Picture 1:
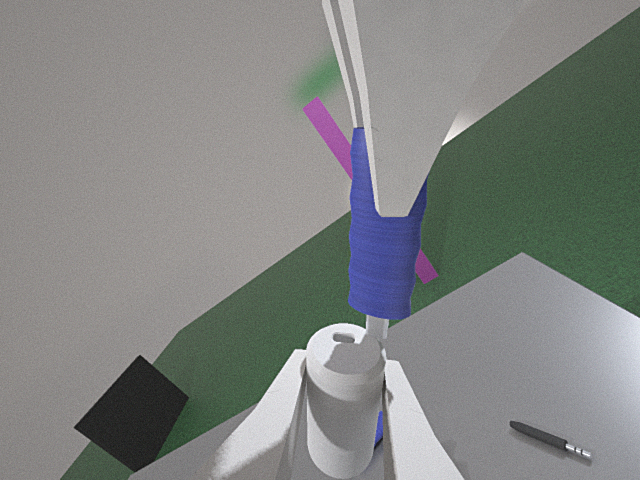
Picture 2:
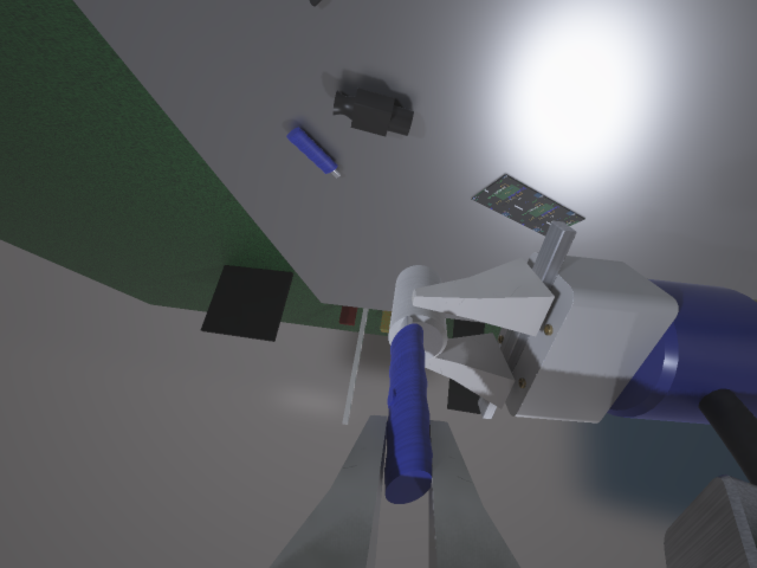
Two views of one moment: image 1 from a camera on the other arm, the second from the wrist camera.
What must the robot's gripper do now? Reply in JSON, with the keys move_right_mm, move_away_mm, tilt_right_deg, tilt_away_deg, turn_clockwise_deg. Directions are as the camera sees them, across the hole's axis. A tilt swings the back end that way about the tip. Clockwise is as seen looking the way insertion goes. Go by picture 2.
{"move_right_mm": 1.6, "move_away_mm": 12.0, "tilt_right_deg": -3, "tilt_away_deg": -2, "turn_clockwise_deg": -17}

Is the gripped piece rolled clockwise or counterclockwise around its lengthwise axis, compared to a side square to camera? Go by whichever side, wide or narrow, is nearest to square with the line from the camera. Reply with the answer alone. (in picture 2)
clockwise

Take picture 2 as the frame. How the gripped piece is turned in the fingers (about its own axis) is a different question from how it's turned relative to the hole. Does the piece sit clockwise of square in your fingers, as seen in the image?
Yes

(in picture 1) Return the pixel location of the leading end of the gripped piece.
(376, 334)

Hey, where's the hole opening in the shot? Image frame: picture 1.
(343, 337)

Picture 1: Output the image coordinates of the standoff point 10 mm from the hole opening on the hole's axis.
(345, 315)

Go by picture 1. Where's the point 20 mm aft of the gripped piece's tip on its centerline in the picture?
(379, 290)

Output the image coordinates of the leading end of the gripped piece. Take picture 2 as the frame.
(406, 322)

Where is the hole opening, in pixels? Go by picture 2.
(408, 342)

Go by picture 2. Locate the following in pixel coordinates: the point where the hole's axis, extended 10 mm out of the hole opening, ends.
(407, 356)

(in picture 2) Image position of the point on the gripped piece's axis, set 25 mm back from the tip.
(406, 363)

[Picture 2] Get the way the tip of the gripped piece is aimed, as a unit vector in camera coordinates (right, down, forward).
[0.07, -0.54, 0.84]

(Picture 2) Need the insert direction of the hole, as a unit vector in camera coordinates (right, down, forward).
[0.12, -0.50, 0.86]

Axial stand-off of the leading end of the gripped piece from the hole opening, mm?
1 mm

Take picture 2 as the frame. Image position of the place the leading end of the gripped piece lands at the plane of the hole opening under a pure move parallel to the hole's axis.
(406, 321)

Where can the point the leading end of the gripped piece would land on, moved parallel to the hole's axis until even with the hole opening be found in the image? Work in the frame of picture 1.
(376, 335)
